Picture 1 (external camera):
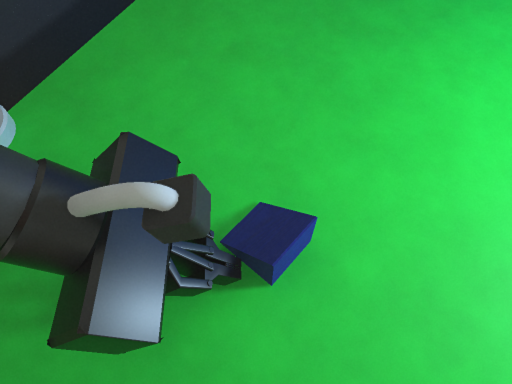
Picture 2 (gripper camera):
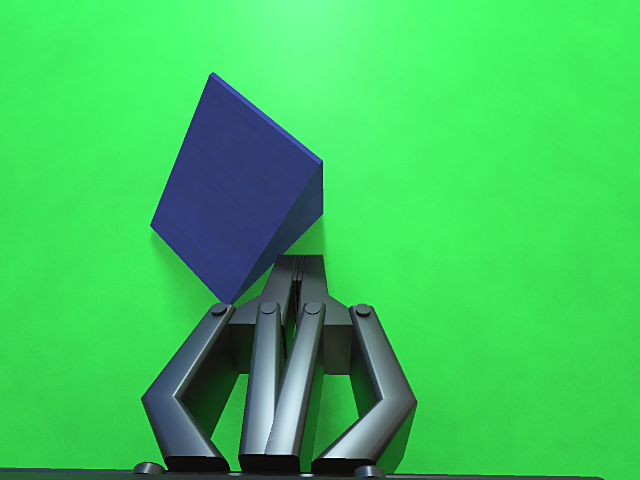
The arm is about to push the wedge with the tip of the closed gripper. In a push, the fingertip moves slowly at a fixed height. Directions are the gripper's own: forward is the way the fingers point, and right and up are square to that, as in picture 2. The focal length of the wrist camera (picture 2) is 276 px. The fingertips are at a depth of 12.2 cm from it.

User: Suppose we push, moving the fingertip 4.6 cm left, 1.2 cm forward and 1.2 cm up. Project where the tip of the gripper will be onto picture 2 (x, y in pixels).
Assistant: (203, 238)

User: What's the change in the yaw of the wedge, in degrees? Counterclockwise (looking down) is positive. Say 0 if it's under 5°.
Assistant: -46
